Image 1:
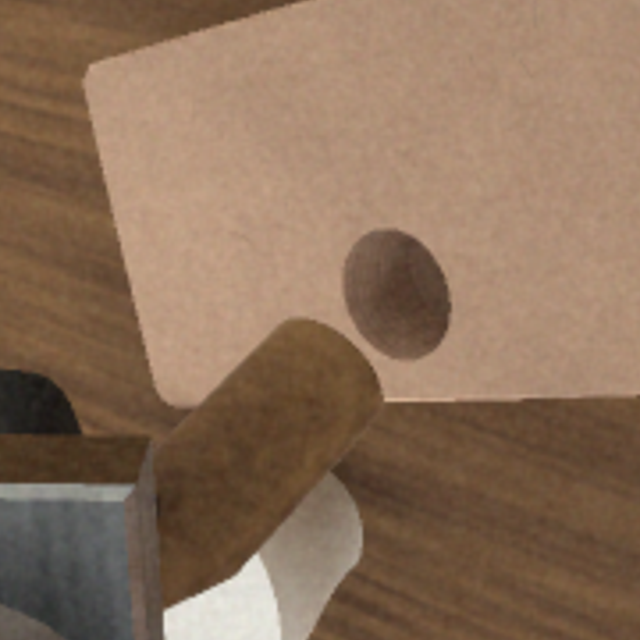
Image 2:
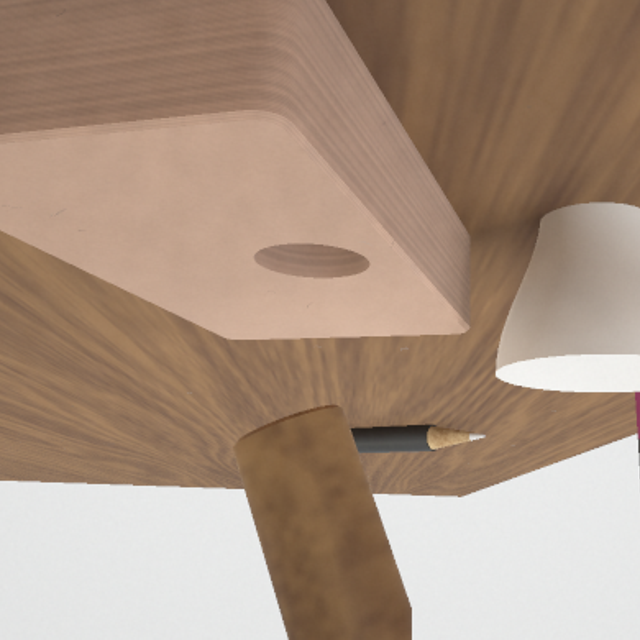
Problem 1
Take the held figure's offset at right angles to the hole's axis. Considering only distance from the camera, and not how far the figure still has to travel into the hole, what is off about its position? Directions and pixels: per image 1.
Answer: It is too close to the camera
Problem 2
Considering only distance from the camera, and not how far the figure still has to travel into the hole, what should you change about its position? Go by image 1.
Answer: Move it farther from the camera
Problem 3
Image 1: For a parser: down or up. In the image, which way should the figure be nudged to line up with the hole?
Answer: up
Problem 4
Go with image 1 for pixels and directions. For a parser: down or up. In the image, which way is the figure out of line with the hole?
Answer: down
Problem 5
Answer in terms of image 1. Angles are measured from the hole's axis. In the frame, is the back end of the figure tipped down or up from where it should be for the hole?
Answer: down
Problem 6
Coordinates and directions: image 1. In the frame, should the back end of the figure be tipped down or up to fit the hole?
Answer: up
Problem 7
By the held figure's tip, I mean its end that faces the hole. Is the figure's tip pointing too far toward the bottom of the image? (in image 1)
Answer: No
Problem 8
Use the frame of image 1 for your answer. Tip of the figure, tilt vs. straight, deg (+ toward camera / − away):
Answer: 11°
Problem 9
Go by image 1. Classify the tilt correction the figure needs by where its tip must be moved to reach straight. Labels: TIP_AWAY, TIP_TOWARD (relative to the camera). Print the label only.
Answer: TIP_AWAY
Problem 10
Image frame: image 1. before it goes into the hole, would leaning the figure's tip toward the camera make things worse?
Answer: yes
